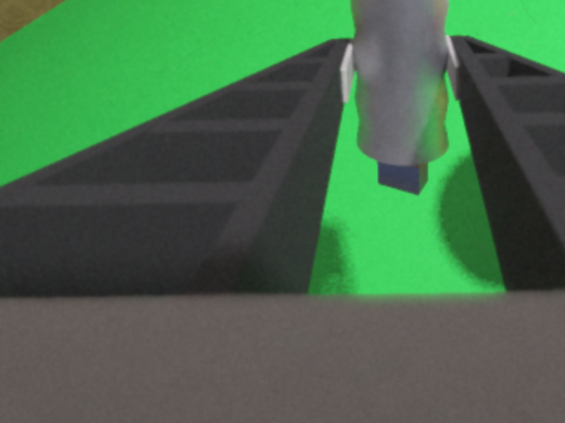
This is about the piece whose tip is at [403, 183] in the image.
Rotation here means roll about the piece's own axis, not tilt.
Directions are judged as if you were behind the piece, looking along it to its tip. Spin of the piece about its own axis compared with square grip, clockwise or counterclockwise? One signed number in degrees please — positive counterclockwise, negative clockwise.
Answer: -26
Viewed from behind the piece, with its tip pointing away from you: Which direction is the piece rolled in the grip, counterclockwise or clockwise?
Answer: clockwise
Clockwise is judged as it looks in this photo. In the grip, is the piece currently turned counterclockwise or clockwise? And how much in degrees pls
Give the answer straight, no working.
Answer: 26° clockwise
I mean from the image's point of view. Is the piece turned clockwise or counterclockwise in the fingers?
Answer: clockwise
